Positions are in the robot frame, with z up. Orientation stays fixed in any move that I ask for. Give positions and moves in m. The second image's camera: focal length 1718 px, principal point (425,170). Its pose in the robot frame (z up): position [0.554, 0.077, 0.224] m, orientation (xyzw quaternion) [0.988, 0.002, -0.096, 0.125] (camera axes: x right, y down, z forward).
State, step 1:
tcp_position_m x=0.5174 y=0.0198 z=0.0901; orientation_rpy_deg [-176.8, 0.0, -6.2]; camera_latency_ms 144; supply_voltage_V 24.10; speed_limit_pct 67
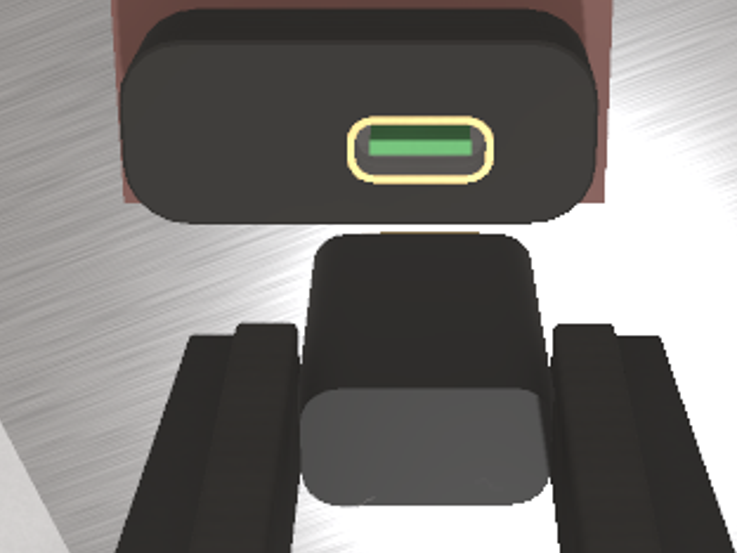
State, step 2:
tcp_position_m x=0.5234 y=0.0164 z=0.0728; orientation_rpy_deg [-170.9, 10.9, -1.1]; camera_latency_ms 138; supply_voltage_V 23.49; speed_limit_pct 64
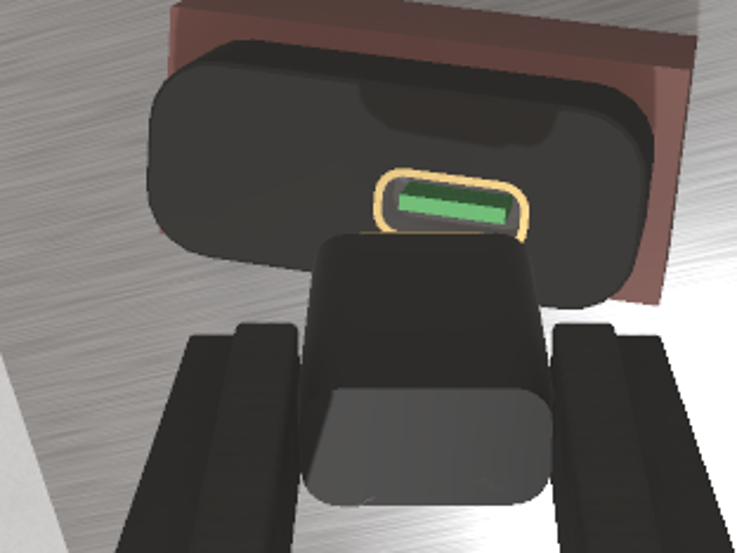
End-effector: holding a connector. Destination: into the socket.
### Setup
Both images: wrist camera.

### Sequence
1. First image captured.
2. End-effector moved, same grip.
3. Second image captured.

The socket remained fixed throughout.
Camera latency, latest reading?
138 ms
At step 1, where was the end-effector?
x=0.5174 y=0.0198 z=0.0901
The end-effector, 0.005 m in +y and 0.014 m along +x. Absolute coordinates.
x=0.5374 y=0.0214 z=0.0728
